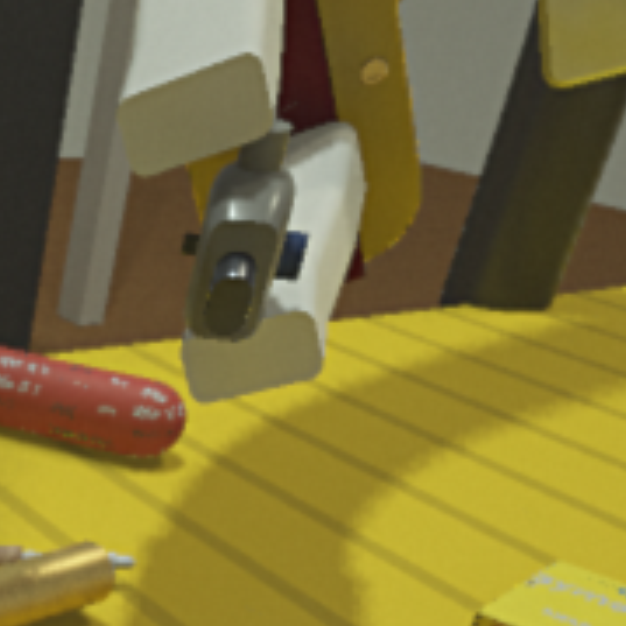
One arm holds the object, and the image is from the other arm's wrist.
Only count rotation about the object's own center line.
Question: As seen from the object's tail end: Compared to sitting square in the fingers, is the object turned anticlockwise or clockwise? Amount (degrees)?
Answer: anticlockwise, 24°
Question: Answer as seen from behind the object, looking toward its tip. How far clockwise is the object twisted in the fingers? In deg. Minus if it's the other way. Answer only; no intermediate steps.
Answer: -24
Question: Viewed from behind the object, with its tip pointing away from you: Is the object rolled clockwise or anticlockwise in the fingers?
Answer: anticlockwise
